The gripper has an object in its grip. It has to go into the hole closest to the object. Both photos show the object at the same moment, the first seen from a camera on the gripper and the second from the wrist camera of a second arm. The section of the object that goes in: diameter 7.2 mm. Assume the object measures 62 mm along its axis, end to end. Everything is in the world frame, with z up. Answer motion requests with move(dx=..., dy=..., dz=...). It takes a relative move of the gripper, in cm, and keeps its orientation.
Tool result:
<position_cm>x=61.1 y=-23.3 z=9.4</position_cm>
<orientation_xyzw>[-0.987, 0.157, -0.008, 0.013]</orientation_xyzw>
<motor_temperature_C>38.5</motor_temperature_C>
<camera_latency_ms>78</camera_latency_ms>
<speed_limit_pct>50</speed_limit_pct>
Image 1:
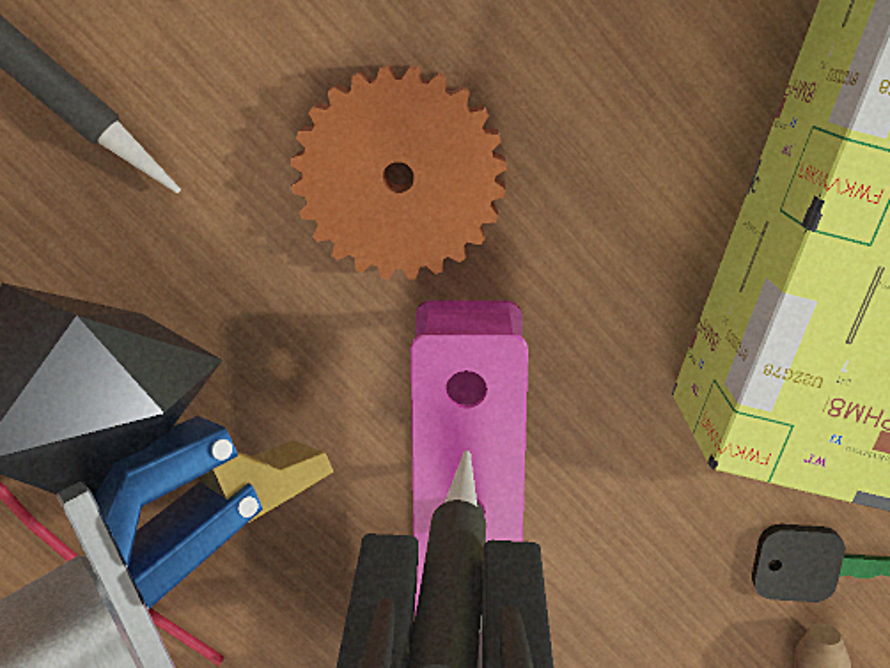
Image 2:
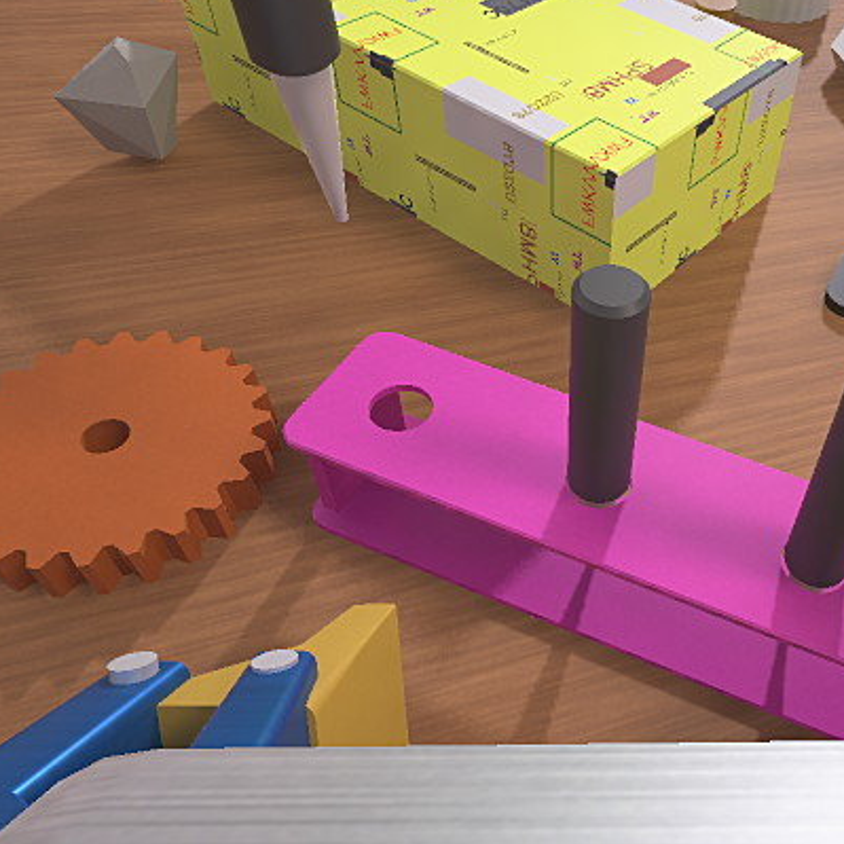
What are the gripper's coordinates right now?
x=61.1 y=-23.3 z=9.4
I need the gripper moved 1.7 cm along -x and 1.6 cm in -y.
move(dx=-1.7, dy=-1.6, dz=0.0)
